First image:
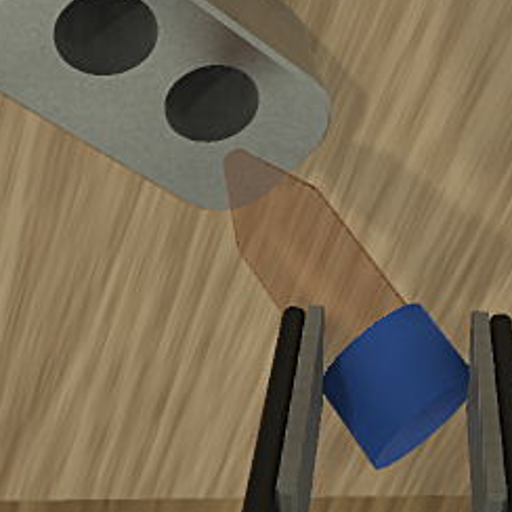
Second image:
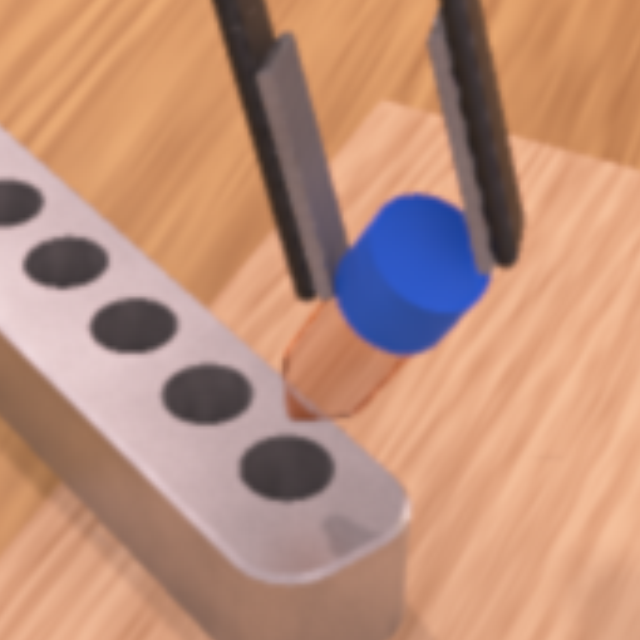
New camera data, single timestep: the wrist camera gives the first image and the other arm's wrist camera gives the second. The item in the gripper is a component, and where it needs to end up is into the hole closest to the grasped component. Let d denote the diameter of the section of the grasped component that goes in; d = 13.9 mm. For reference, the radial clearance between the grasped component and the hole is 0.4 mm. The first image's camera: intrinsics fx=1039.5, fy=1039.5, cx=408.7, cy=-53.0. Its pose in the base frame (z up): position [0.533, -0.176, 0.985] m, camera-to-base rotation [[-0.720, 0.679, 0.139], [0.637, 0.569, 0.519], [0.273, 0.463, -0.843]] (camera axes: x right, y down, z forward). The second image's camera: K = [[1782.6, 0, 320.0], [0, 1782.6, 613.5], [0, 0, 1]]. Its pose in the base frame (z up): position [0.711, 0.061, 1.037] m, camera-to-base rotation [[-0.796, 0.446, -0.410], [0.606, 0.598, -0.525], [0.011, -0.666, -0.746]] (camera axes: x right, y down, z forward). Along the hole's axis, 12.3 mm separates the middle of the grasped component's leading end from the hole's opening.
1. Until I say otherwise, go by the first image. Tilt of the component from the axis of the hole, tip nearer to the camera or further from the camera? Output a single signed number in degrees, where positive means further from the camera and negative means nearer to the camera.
-21
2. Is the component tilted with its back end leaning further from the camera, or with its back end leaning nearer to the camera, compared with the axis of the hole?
Further
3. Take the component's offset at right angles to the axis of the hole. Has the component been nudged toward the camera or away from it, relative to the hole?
Away from it
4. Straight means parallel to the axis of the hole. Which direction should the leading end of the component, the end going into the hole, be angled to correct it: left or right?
right
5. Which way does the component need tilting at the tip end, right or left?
Right
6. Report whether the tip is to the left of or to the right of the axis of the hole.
Right
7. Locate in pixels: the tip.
(232, 157)
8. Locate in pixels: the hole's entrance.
(212, 104)
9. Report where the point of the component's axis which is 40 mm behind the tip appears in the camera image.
(397, 381)
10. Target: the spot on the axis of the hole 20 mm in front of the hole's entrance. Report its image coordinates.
(228, 188)
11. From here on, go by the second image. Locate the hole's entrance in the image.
(286, 467)
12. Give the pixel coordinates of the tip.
(296, 411)
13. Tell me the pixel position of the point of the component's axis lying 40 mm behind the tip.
(410, 276)
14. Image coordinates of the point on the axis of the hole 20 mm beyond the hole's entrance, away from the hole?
(286, 366)
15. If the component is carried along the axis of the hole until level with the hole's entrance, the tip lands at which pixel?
(296, 472)
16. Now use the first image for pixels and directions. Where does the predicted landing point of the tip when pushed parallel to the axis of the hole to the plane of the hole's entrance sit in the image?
(222, 107)
